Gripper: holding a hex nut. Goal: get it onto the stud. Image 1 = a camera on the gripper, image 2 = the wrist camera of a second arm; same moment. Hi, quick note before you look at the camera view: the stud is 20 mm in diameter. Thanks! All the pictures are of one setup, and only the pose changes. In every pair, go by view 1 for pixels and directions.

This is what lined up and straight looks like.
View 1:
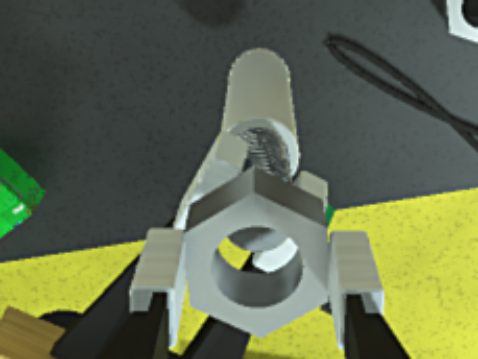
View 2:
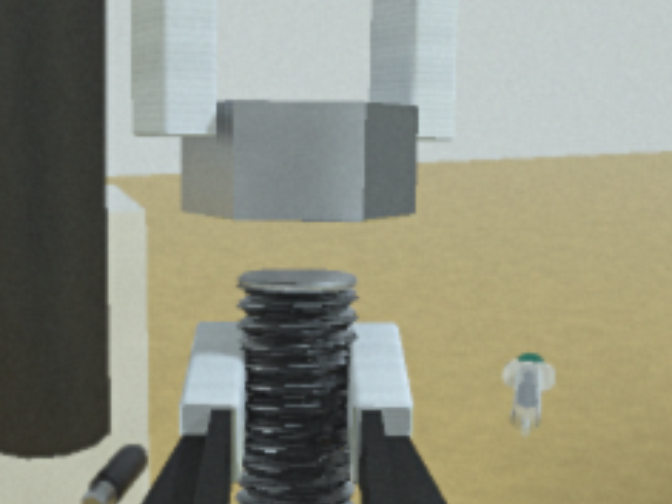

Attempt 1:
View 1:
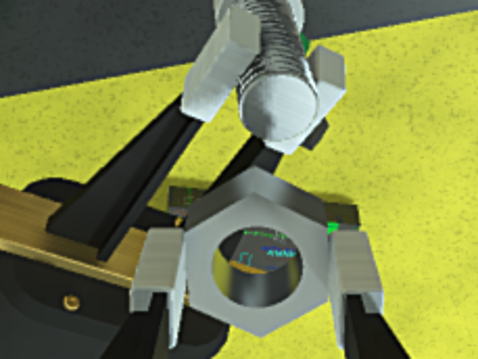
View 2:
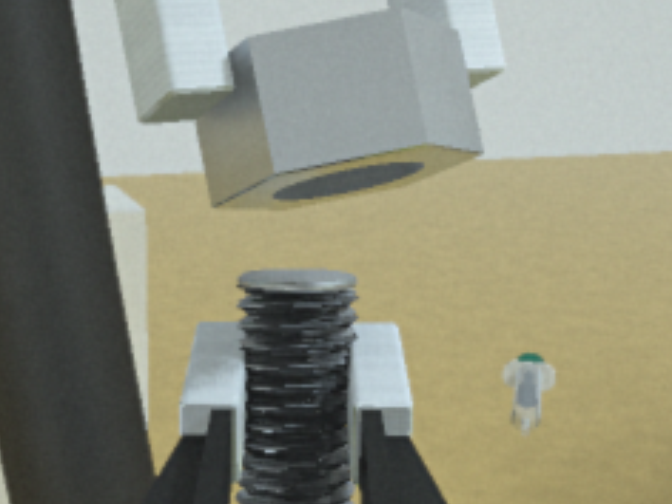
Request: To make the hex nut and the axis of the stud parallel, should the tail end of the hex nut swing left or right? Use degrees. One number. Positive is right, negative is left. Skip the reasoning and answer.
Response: 3
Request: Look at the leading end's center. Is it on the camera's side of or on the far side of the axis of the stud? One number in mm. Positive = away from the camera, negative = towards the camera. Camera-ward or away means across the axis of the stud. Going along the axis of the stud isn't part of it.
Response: 25
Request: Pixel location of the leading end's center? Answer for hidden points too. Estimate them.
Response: (257, 236)
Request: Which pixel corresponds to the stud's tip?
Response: (279, 108)
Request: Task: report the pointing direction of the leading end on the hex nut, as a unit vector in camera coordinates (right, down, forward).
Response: [0.01, -0.40, 0.92]
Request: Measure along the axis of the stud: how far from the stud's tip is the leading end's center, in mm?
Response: 16 mm

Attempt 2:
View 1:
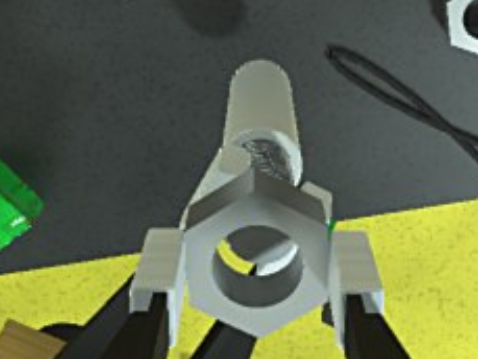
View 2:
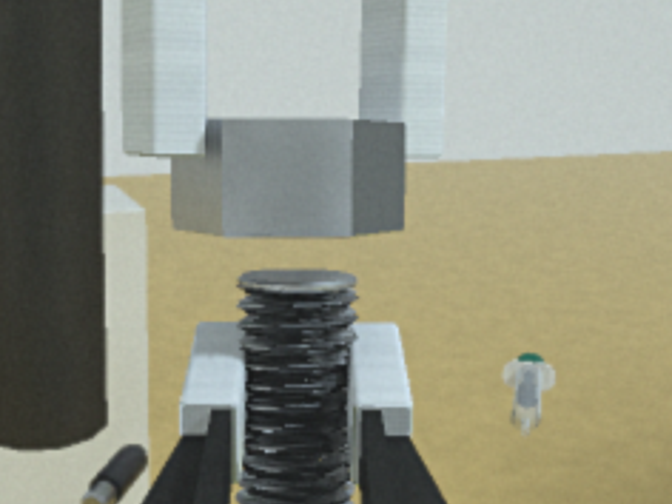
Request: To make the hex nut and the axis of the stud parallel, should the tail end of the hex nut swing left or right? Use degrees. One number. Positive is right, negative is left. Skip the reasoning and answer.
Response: 0
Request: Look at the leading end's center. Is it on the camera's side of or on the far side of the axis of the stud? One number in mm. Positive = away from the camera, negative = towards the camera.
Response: -1
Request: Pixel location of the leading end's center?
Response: (257, 237)
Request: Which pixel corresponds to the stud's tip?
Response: (261, 231)
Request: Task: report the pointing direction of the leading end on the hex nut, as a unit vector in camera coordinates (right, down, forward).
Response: [0.00, -0.37, 0.93]
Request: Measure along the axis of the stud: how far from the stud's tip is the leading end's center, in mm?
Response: 7 mm

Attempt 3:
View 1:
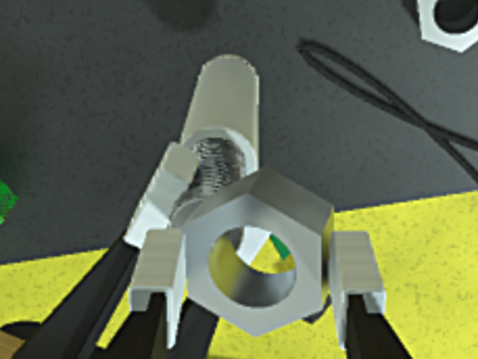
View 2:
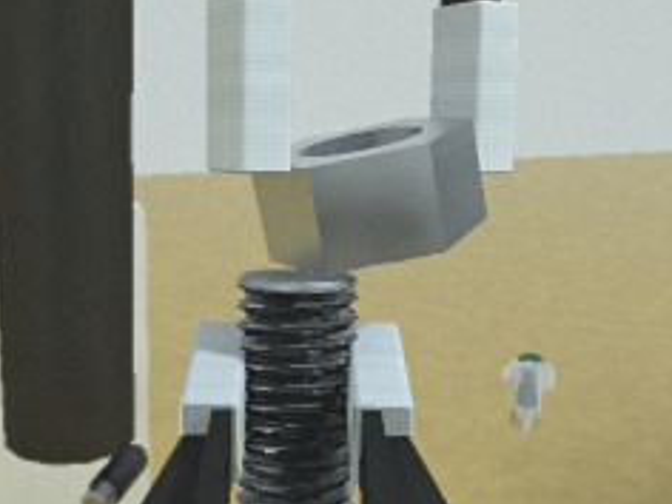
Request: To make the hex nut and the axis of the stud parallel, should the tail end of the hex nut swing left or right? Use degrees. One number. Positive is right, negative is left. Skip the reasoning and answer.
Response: 14
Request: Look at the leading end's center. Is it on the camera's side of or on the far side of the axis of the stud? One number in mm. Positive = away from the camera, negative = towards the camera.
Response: -3
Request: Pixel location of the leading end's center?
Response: (269, 235)
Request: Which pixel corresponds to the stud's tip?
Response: (205, 233)
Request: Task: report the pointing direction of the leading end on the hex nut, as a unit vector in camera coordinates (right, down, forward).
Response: [0.26, -0.40, 0.88]
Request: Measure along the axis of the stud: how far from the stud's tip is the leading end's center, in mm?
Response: 5 mm
